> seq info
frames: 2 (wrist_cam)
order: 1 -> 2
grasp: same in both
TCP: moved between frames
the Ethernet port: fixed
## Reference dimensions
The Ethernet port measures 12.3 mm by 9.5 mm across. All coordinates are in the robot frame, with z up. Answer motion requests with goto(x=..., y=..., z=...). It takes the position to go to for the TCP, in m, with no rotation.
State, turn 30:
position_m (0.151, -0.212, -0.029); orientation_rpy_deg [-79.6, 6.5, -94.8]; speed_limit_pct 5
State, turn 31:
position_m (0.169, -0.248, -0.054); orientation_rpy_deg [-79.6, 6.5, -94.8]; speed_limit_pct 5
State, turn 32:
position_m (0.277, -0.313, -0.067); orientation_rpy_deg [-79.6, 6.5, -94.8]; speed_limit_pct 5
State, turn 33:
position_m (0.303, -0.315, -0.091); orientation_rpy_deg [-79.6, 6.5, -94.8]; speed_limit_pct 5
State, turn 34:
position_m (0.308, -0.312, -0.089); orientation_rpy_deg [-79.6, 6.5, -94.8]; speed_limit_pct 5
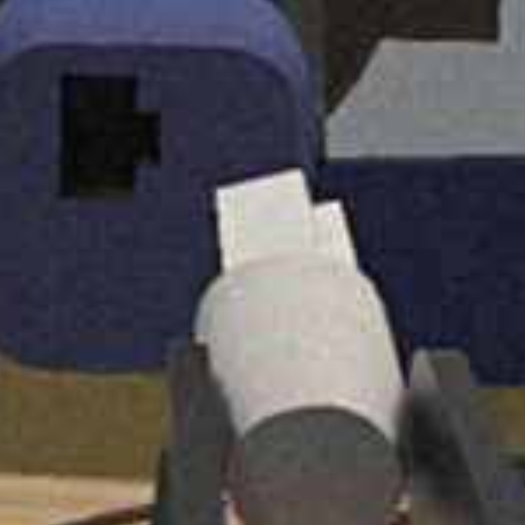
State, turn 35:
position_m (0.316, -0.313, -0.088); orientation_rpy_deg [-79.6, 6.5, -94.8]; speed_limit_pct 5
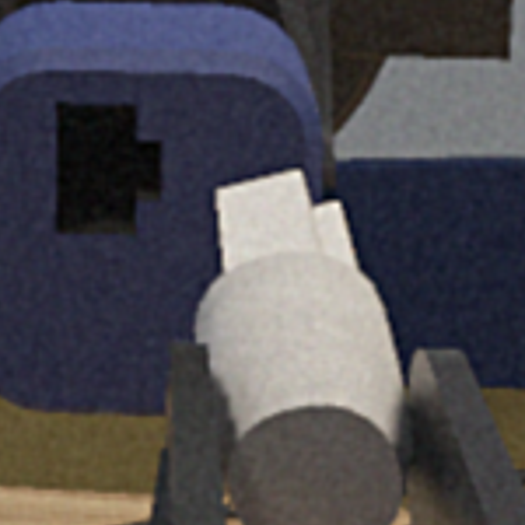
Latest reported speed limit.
5%
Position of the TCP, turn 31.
(0.169, -0.248, -0.054)
